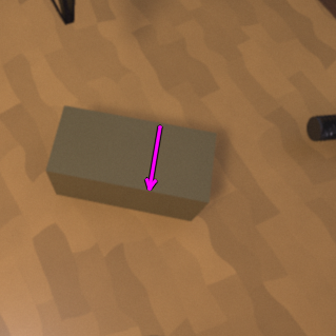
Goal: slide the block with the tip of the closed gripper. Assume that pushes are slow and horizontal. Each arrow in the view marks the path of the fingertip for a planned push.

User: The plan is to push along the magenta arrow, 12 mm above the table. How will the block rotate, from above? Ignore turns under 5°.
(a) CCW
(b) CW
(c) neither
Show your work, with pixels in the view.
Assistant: The push goes from [160, 126] to [149, 188].
In the view, it goes mostly down.
The center of mass is at [130, 166]. Projected to the push's height, it's at [129, 174].
The push's line passes right of the center of mass.
Pushing down, right of the center of mass, turns it clockwise.
Answer: b
